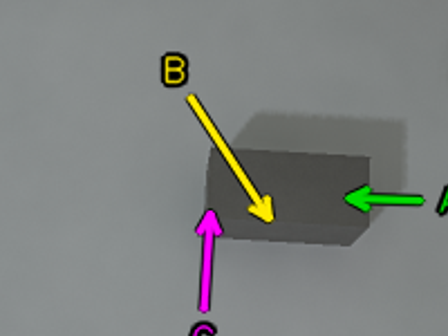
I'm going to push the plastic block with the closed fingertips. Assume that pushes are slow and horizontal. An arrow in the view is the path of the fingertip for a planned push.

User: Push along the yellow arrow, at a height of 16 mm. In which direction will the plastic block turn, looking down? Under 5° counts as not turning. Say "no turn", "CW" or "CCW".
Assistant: CCW
